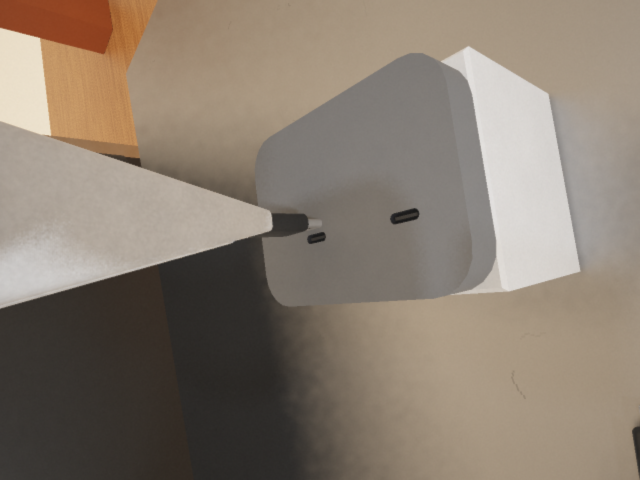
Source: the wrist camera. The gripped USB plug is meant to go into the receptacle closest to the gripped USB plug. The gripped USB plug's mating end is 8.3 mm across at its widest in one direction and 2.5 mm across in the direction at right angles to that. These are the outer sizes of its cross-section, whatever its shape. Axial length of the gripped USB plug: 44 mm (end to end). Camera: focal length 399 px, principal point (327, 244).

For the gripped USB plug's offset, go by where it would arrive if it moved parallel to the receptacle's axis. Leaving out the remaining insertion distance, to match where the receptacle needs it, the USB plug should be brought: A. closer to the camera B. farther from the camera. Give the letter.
A

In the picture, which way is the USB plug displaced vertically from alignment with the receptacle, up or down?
Up
